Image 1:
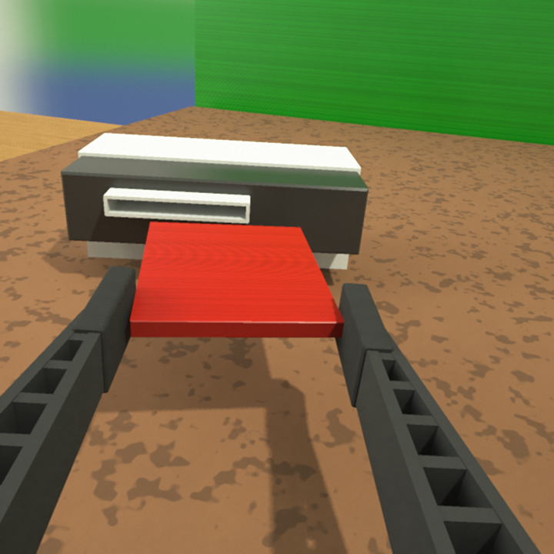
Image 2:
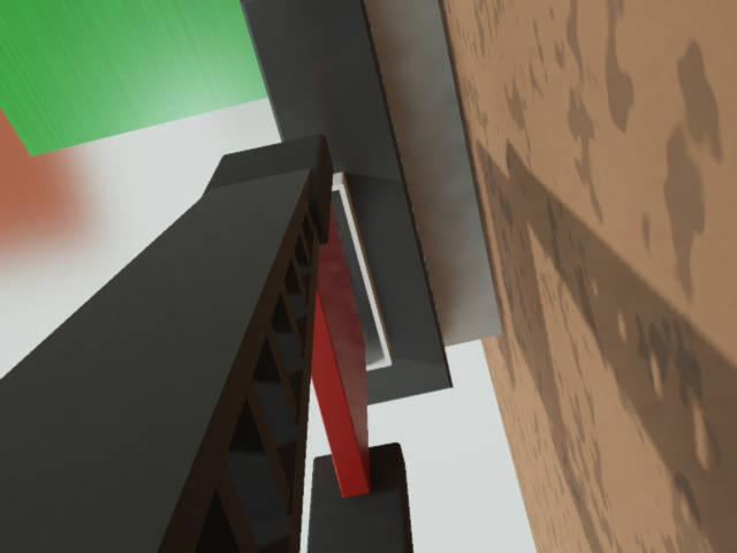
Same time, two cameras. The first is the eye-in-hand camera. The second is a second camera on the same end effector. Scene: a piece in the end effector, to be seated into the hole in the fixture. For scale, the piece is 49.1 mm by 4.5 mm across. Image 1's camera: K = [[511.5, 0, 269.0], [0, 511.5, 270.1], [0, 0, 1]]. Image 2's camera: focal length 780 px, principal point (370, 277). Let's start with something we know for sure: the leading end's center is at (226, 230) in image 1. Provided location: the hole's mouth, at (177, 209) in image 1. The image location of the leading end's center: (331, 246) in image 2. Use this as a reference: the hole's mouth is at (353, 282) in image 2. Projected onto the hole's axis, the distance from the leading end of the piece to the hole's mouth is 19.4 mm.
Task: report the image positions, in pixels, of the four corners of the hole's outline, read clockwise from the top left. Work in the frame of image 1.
(107, 198), (246, 206), (245, 219), (108, 212)

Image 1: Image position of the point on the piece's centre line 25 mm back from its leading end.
(231, 264)

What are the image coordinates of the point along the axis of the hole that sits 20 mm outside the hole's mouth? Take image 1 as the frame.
(168, 229)

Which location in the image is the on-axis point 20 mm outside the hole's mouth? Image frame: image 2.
(354, 320)

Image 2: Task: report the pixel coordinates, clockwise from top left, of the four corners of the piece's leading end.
(295, 139), (315, 135), (365, 344), (346, 348)

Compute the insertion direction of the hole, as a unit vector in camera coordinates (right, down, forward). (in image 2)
[-0.02, -0.43, 0.90]

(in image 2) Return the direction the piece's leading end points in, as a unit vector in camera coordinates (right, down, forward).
[-0.02, -0.33, 0.94]

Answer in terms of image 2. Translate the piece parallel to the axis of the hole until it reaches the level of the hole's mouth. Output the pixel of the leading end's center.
(333, 214)

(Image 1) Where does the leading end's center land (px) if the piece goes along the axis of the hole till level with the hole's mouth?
(229, 211)

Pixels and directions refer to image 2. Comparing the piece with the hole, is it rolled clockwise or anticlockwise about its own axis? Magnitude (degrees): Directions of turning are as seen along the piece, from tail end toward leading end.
Clockwise, 2°

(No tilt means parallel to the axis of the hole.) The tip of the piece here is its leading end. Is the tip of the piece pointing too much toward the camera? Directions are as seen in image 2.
No

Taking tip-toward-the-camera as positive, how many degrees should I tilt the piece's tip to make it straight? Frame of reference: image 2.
6 degrees

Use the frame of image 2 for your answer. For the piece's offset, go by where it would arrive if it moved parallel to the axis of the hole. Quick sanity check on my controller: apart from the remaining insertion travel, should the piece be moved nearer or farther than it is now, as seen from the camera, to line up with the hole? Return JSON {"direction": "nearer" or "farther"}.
{"direction": "farther"}
